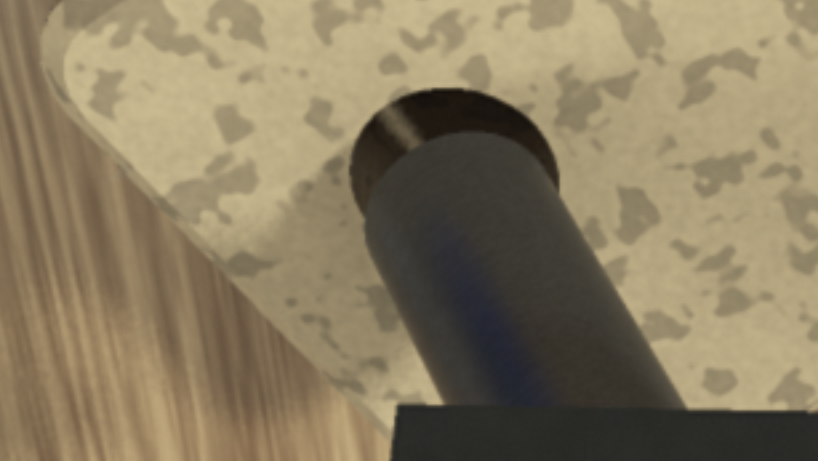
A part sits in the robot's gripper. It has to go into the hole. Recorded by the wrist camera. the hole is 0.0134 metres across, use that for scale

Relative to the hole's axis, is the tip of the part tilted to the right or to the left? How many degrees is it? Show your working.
Tip at (456, 212)
10 mm back along its center line: (504, 298)
If it were straight, that would be at (447, 301)
The difference has a component of 56.6 px to the right
At about 16.66 px/mm, that's 56.6 / 16.66 = 3.4 mm
Its rear end leans asin(3.4 / 10) = 20° that way, so its tip points to the left
Final answer: Left, 20°

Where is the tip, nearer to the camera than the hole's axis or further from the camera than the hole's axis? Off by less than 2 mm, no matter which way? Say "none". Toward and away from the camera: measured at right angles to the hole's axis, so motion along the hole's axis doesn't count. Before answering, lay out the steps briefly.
Tip at (456, 212), hole at (455, 179)
Gap along the axis ≈ 3.2 mm
Pushed straight in, it lands at (459, 185)
Its miss has a component of 4.9 px further from the camera
Scale that way ≈ 13.31 px/mm
Offset = 4.9 / 13.31 = 0.4 mm
Final answer: none

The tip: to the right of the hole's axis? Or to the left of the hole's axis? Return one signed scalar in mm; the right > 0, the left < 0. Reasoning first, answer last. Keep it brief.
Tip at (456, 212), hole at (455, 179)
Gap along the axis ≈ 3.2 mm
Pushed straight in, it lands at (459, 185)
Its miss has a component of 5.4 px to the right
Scale that way ≈ 15.79 px/mm
Offset = 5.4 / 15.79 = 0.3 mm
Final answer: +0.3

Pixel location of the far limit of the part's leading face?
(449, 285)

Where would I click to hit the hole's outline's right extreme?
(558, 194)

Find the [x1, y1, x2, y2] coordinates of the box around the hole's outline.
[349, 87, 559, 267]

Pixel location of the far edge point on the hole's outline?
(445, 266)

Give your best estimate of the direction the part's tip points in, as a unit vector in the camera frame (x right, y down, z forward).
[-0.40, -0.64, 0.66]

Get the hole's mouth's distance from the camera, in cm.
17.4 cm
